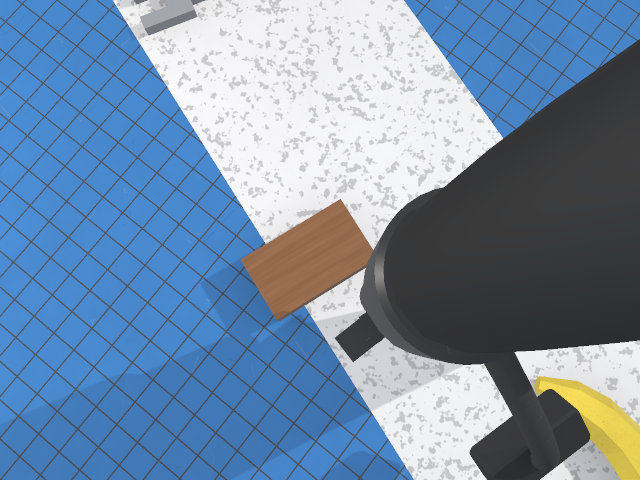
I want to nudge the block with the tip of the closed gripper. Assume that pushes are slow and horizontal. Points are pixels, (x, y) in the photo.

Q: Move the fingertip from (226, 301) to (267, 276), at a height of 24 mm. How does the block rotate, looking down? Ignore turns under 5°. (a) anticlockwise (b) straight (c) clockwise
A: b
